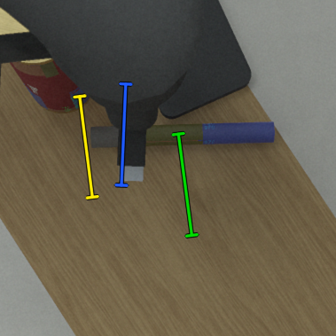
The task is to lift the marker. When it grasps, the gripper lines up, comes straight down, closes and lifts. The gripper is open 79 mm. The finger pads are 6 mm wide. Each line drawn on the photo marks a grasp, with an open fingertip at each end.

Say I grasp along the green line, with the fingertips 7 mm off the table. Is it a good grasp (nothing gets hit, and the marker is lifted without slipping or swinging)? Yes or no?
No
